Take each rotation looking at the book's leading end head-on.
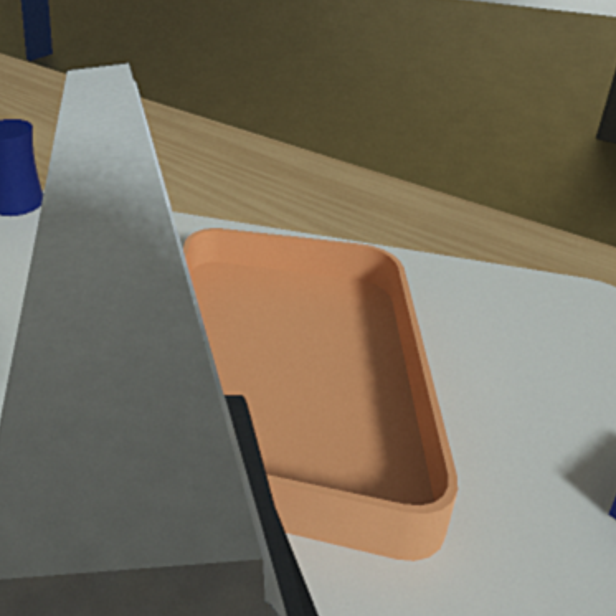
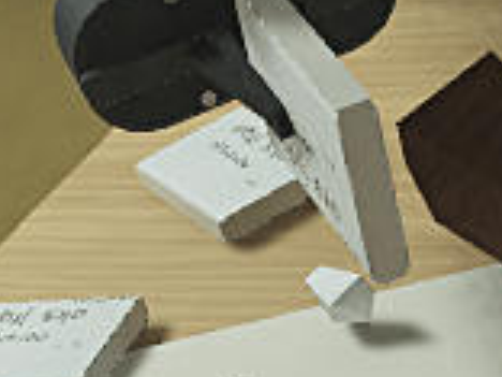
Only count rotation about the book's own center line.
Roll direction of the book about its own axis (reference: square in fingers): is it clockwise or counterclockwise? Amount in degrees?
4° clockwise
